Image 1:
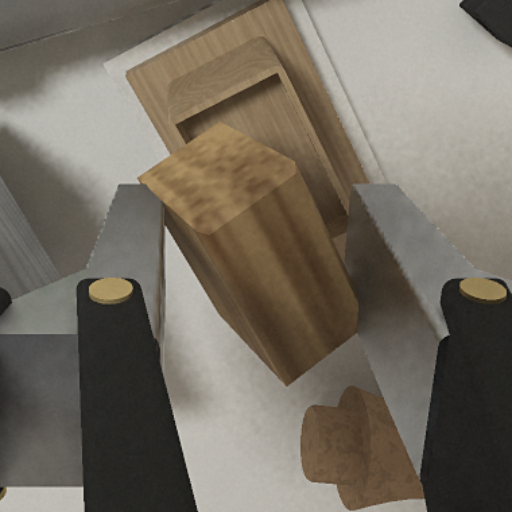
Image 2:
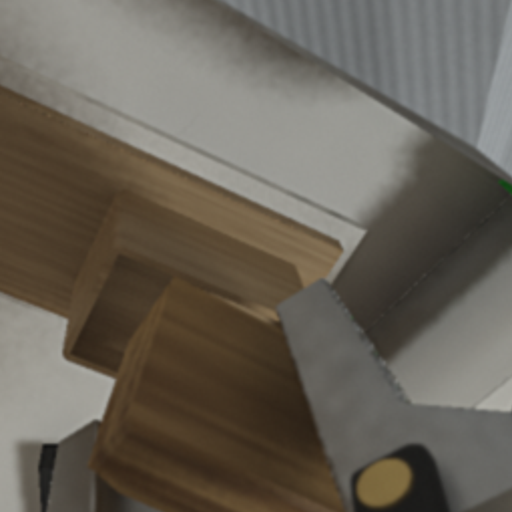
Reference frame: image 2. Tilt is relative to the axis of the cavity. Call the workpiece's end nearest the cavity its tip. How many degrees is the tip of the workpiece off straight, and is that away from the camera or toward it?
14.2°, toward the camera
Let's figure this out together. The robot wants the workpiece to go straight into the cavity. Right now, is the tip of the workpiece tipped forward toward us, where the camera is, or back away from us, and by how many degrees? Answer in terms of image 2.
Forward toward us, 14.2 degrees.
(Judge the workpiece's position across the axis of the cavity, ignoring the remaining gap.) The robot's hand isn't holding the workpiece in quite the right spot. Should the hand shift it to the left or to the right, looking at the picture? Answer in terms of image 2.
It should shift it to the left.
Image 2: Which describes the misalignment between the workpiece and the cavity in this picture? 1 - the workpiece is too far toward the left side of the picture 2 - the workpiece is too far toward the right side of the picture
2
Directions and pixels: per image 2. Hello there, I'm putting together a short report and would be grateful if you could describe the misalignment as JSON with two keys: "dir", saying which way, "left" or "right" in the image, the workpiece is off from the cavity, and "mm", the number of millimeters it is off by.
{"dir": "right", "mm": 8}
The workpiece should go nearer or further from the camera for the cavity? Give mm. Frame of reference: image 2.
Further, 6 mm.
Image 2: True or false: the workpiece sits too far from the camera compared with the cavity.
False
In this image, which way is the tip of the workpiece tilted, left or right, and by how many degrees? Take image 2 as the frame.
Right, 16.4 degrees
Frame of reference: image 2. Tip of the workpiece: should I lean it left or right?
Left.
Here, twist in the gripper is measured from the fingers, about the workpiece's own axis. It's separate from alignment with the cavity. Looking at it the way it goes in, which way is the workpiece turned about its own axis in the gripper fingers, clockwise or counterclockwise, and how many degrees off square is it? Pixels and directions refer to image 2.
28.6° counterclockwise
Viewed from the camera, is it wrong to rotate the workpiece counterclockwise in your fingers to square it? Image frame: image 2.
Yes
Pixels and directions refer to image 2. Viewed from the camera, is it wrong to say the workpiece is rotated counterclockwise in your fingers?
No
